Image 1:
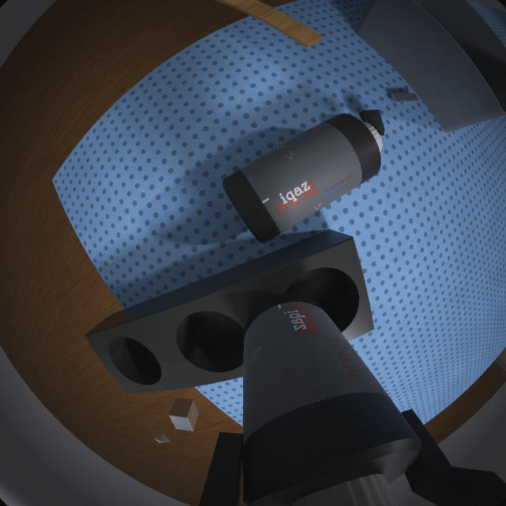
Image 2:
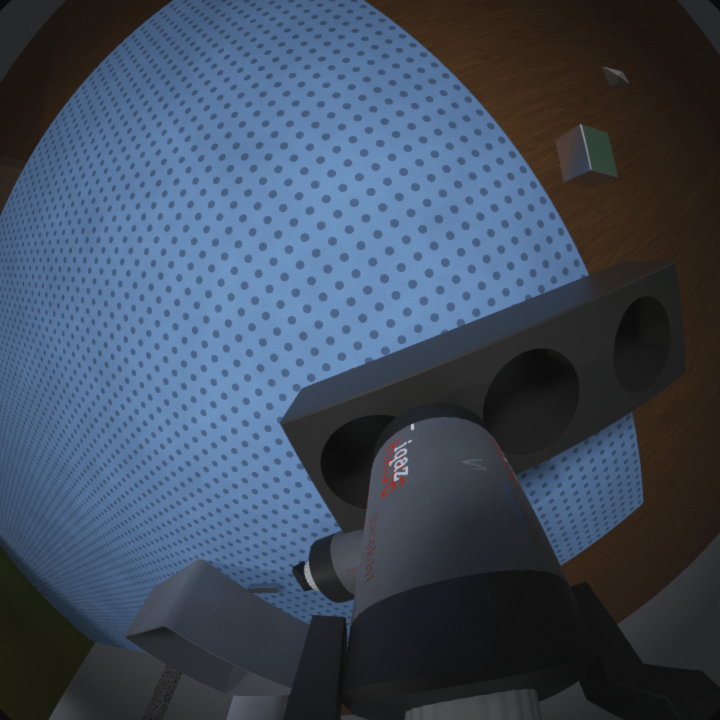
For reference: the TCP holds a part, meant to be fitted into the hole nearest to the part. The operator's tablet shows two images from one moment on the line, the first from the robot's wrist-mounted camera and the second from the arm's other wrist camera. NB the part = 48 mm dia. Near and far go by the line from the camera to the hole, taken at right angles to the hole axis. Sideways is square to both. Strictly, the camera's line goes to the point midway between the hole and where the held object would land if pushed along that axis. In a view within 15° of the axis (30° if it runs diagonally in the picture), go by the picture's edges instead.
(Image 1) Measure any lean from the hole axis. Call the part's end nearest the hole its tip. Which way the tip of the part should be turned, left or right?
It should be turned to the right.
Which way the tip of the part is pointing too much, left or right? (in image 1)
It points too much to the left.
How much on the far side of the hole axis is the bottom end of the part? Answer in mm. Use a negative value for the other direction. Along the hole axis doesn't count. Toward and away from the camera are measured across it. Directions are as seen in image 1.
1.2
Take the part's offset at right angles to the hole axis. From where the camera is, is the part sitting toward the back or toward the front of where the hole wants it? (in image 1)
back
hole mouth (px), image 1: (321, 307)
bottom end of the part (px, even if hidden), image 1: (286, 331)
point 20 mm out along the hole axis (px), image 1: (331, 323)
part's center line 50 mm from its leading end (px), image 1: (307, 393)
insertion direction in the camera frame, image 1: [0.04, -0.20, 0.98]
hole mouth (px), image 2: (378, 467)
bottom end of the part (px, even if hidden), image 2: (434, 456)
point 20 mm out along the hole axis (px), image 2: (379, 495)
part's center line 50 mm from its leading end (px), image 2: (452, 554)
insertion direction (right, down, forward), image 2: [0.04, -0.24, 0.97]
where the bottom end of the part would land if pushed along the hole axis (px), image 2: (430, 445)
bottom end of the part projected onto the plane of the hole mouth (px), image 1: (284, 323)
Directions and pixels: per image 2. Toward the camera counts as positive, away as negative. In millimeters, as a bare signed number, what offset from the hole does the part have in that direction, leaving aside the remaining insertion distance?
5.8
